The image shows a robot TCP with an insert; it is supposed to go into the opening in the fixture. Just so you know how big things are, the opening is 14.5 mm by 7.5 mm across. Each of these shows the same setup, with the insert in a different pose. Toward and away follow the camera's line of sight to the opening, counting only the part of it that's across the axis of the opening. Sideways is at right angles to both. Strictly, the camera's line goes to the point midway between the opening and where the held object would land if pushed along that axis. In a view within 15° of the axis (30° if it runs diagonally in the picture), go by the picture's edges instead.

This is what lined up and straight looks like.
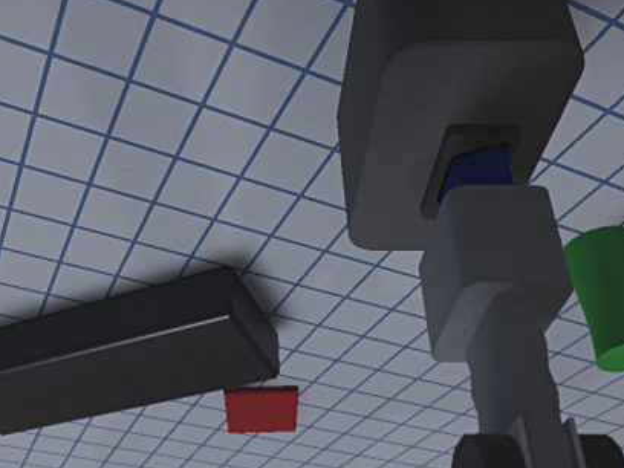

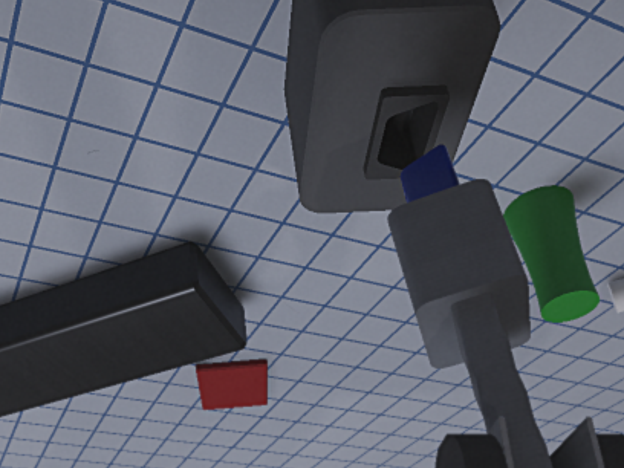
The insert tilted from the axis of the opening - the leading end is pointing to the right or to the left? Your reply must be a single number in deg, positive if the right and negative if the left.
-4

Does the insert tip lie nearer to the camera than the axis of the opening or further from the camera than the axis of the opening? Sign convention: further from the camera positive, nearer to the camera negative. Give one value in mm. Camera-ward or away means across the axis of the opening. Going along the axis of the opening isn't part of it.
-4.0

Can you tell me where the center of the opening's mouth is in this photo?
(405, 139)

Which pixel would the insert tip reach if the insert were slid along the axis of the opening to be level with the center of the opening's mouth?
(411, 118)

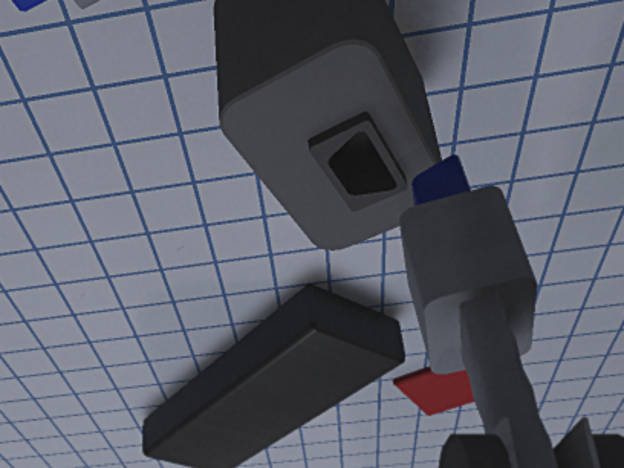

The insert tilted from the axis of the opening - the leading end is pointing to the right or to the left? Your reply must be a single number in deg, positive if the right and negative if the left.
-3

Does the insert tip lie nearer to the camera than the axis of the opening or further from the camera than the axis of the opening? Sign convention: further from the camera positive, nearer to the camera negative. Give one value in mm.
-1.2

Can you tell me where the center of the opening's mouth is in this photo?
(360, 169)

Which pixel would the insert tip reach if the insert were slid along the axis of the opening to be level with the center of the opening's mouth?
(425, 145)
